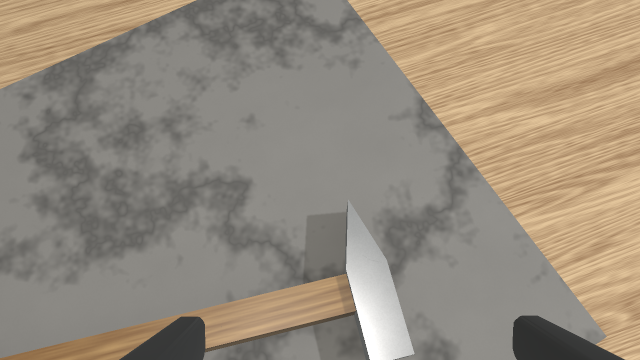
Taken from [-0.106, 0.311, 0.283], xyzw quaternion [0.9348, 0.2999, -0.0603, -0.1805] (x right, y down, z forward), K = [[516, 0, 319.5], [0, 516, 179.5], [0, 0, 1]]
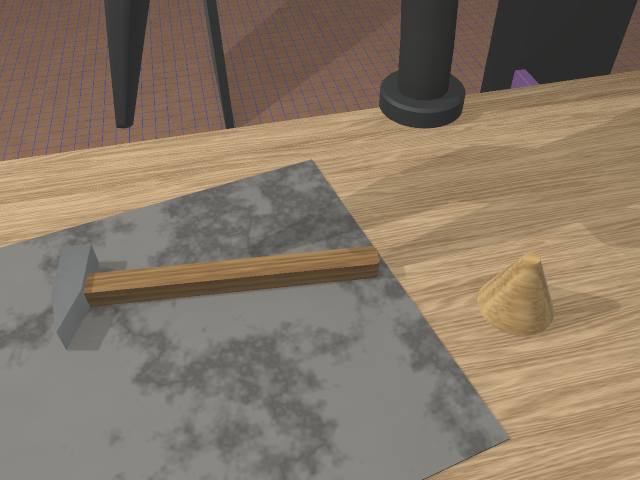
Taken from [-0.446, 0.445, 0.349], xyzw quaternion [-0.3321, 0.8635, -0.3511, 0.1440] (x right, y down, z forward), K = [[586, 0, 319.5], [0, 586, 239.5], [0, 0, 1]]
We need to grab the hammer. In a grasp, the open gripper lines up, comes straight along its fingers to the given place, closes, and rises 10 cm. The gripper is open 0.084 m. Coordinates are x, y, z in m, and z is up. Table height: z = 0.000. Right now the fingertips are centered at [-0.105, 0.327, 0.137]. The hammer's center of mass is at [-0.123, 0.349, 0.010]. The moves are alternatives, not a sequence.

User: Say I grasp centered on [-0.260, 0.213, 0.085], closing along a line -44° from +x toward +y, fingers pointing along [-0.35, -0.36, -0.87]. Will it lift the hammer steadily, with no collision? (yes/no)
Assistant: no

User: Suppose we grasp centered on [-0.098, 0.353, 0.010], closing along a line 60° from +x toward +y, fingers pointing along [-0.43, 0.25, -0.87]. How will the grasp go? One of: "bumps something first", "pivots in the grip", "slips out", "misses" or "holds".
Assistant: holds

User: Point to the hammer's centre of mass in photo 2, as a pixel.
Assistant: [98, 284]

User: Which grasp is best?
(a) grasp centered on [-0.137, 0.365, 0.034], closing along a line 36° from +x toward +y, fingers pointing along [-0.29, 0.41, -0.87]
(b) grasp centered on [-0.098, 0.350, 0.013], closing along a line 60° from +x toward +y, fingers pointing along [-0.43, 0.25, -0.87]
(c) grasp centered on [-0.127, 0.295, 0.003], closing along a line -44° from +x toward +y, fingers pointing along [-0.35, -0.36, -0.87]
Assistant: (b)

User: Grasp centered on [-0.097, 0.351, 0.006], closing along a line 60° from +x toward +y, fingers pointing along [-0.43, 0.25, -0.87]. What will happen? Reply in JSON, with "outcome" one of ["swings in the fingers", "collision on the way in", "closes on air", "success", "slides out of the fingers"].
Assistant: {"outcome": "success"}
